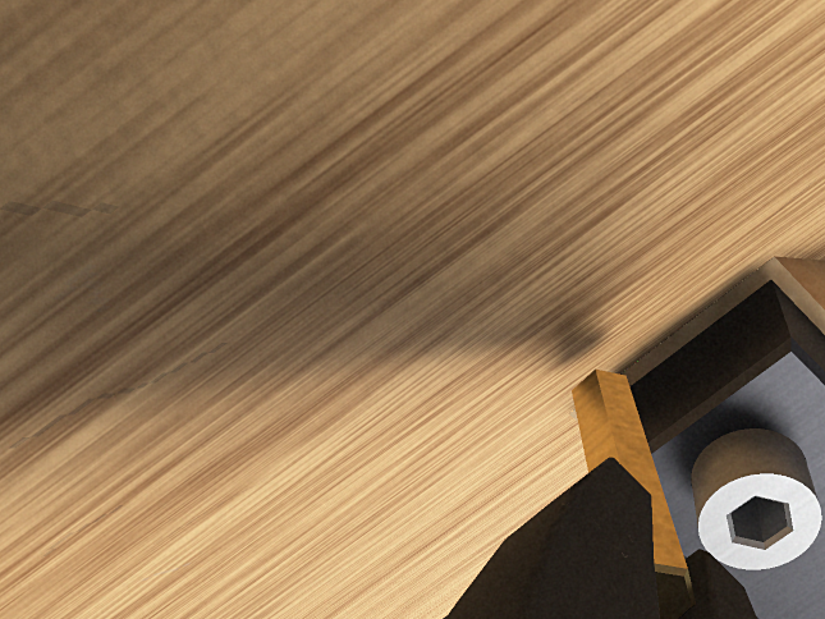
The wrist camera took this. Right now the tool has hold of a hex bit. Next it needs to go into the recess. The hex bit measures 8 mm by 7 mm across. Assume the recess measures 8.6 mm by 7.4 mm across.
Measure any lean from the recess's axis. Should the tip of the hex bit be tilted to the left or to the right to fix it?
The tip should be tilted to the right.
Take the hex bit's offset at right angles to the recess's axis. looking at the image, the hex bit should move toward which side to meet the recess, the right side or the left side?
the right side
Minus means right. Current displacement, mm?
18.2 mm
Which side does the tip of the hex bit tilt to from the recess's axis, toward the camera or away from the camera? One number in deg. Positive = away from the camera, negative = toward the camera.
6
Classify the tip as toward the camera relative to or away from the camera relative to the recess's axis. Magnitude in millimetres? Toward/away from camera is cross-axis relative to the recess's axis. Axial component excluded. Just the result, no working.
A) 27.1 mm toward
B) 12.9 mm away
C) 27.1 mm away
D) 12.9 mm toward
A
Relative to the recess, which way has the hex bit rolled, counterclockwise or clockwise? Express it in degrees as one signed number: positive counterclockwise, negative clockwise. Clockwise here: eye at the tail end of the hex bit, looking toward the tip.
0
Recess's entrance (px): (760, 523)
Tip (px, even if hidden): (601, 395)
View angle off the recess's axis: 44 deg
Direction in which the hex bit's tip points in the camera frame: [-0.17, -0.30, 0.94]
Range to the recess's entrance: 14.8 cm
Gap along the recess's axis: 2.9 mm
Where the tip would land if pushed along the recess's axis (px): (601, 381)
